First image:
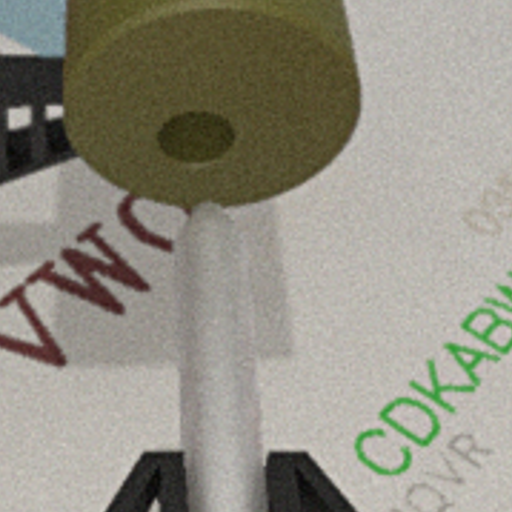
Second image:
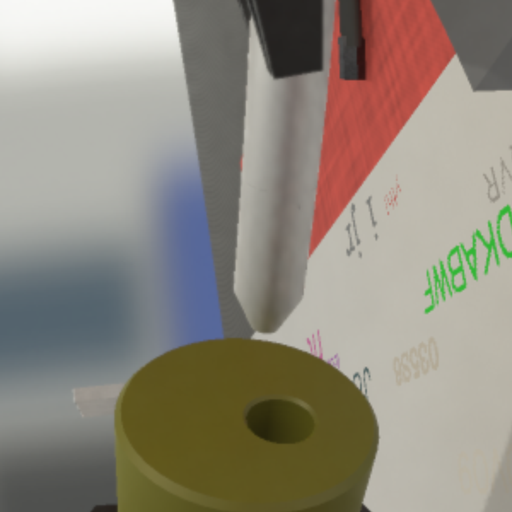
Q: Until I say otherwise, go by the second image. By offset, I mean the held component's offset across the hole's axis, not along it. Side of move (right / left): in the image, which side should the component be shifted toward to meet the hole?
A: Right

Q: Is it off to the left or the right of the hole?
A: left
